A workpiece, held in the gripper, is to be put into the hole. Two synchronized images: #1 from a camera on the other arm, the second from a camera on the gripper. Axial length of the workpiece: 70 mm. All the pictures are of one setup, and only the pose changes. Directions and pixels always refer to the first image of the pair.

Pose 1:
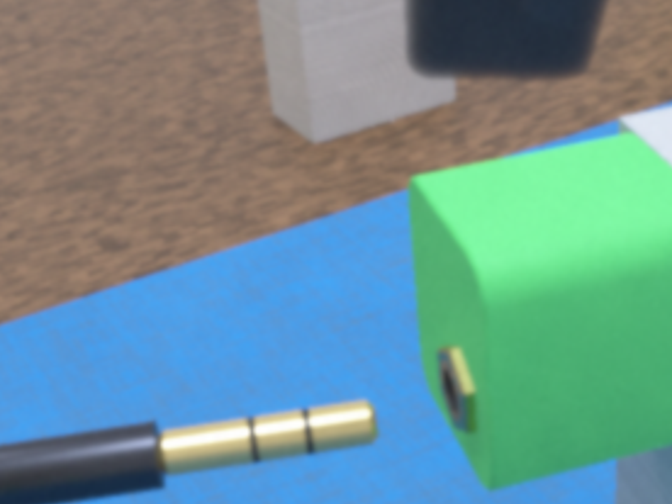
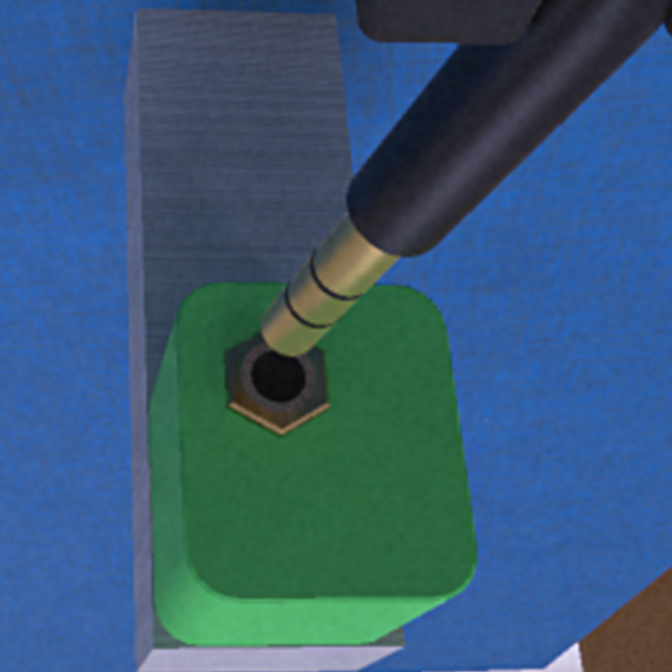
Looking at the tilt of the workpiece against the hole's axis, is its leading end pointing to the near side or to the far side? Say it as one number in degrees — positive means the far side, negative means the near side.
-7

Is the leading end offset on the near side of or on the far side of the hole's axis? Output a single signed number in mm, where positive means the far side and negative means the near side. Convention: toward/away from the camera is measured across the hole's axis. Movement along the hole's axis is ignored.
-0.3
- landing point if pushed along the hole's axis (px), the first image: (453, 402)

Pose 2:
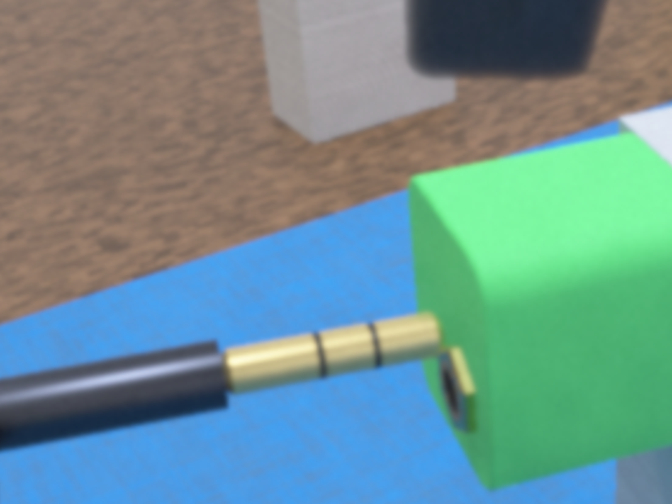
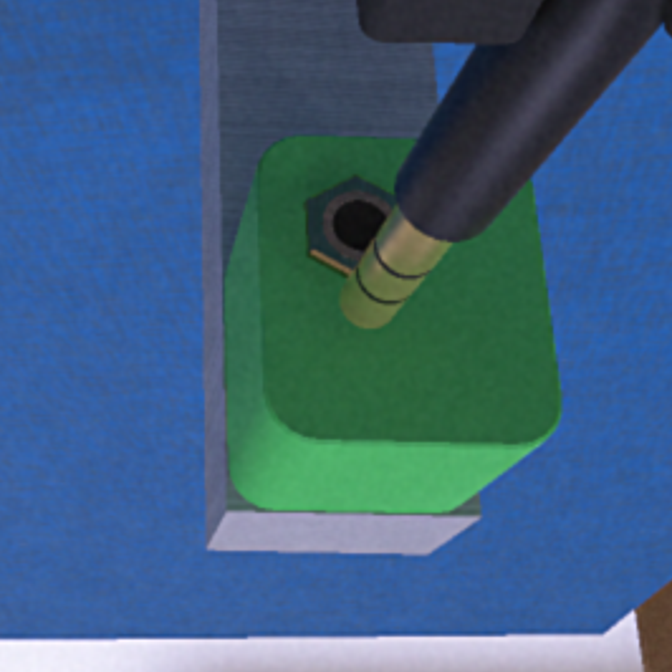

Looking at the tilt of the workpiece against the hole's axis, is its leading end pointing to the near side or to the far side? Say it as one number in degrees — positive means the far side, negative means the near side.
0

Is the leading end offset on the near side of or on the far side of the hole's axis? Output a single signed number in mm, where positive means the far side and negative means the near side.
-6.2
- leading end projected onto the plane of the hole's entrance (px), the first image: (447, 331)

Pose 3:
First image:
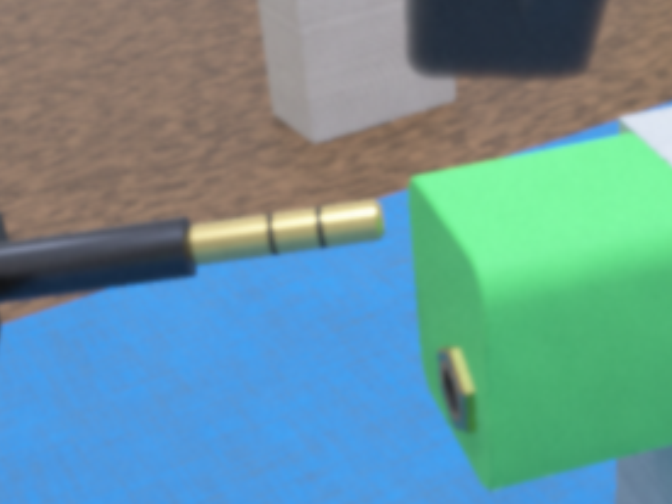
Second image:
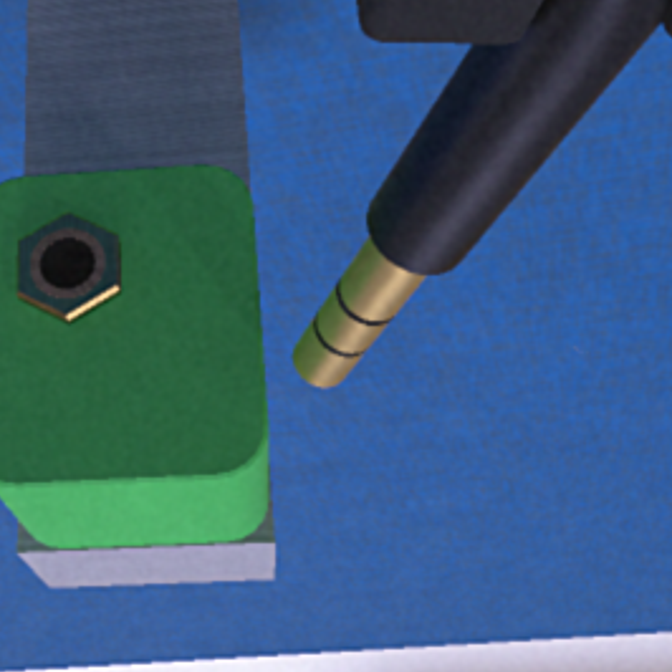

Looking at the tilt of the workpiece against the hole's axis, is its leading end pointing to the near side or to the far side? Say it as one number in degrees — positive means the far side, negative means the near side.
-15

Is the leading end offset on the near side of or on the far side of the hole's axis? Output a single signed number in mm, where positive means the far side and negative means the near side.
+15.6
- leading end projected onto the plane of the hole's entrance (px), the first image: (388, 218)

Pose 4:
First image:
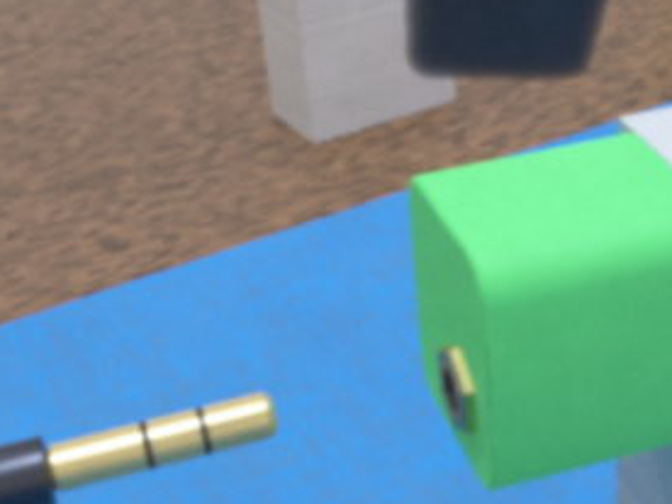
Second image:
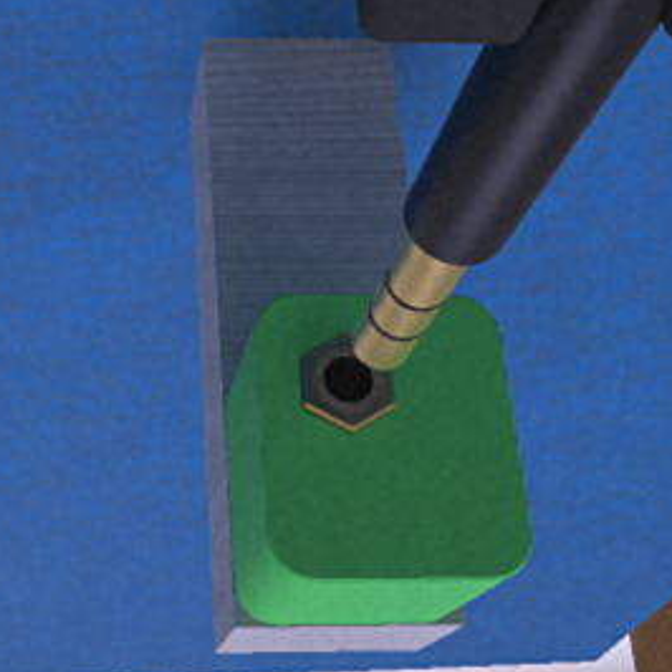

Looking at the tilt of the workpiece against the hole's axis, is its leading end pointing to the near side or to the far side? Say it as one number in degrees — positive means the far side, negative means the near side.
-1

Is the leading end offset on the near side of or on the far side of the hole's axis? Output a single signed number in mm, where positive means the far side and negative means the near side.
-4.6
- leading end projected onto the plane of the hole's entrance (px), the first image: (453, 370)

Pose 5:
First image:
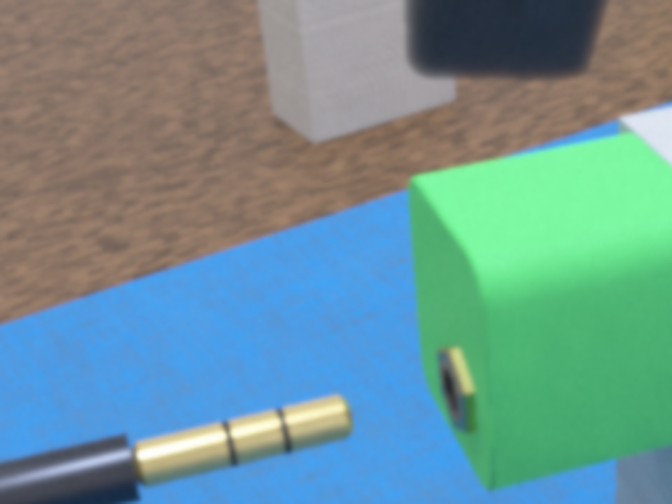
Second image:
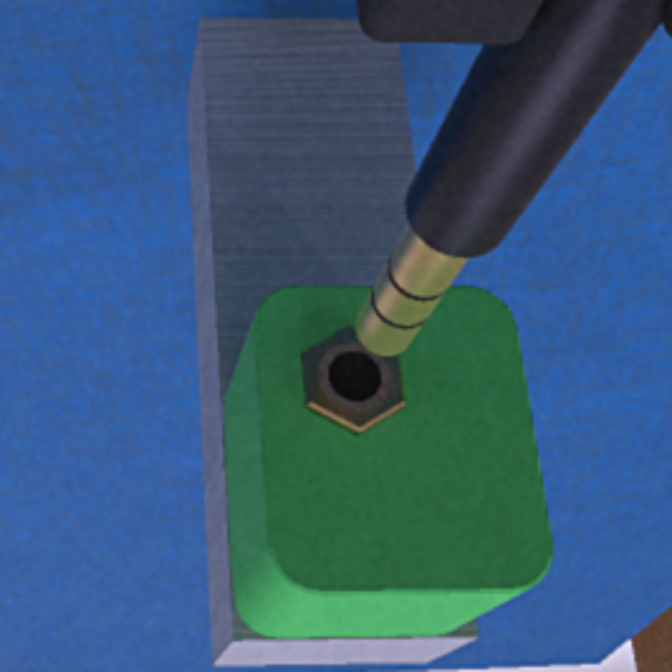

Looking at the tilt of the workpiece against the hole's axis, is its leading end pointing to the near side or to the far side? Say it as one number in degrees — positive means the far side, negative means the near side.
0

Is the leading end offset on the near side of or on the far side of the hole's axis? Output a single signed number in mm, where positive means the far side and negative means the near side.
0.0
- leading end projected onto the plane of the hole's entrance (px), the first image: (450, 391)
